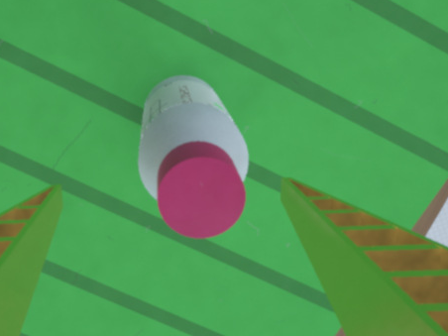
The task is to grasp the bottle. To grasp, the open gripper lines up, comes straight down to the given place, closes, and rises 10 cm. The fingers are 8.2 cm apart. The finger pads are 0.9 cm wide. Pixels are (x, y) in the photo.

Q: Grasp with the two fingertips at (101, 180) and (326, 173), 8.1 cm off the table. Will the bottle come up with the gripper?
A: Yes.
